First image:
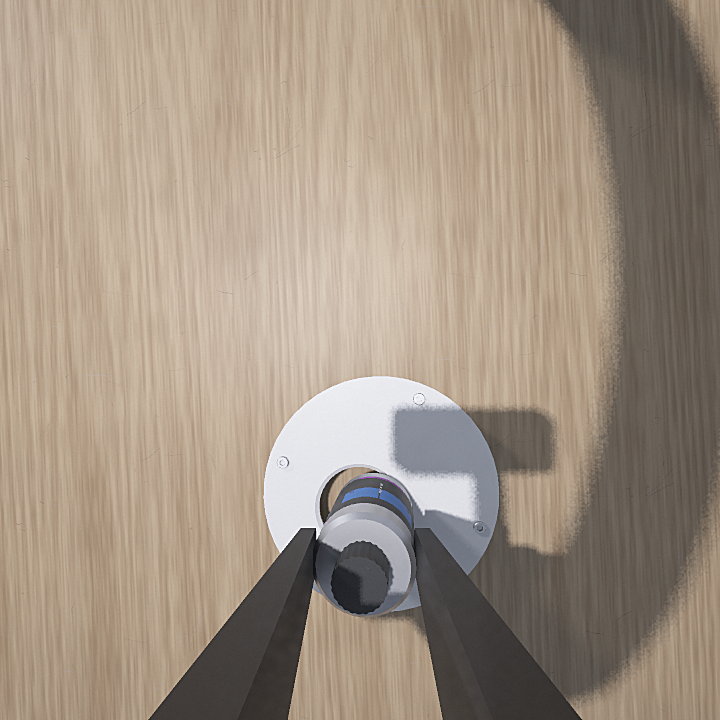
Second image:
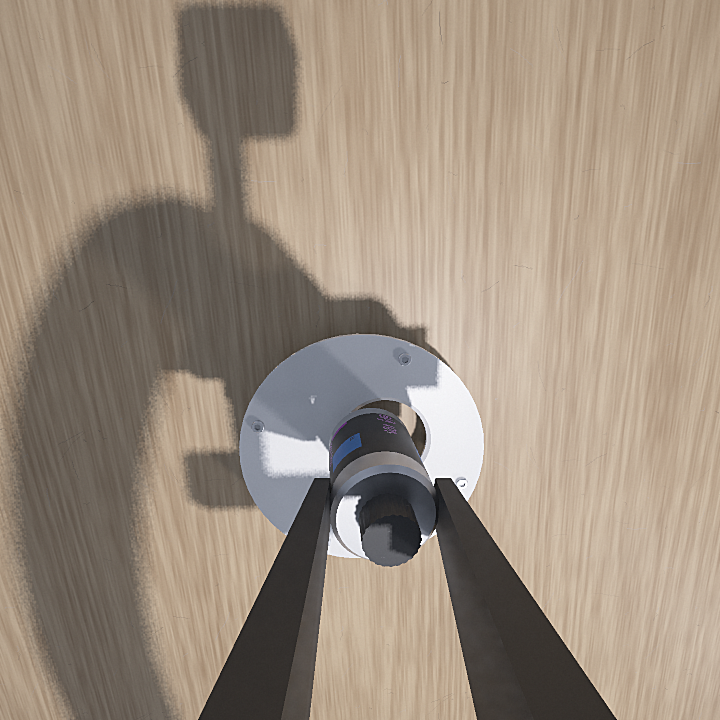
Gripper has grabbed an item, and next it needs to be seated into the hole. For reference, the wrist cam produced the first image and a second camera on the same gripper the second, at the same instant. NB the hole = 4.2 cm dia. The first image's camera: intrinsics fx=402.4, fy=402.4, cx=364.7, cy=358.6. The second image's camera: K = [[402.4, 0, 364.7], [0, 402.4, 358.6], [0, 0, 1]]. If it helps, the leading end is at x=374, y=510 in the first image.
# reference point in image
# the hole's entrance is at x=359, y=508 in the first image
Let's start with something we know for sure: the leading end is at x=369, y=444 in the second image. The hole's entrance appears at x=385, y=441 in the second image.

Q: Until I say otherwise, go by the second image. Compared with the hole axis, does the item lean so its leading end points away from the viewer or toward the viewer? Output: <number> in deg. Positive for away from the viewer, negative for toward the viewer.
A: -1
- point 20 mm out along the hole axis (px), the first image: x=357, y=523
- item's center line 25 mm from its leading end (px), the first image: x=369, y=531
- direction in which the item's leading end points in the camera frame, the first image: [0.09, 0.01, 1.00]
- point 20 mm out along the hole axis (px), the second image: x=388, y=460
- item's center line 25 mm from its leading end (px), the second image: x=375, y=470
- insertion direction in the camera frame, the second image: [-0.03, -0.25, 0.97]
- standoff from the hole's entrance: 3.1 mm
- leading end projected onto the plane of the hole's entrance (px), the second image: x=369, y=441
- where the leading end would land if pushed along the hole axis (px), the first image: x=374, y=508
